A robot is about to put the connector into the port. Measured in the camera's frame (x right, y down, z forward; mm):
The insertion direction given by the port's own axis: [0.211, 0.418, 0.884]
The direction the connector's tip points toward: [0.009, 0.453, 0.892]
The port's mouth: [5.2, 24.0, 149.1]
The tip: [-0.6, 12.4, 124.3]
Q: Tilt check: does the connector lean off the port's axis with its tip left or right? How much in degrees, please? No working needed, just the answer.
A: left, 12 deg
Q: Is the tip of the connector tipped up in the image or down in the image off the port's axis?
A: down
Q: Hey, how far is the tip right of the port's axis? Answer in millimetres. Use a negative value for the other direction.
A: 0.0
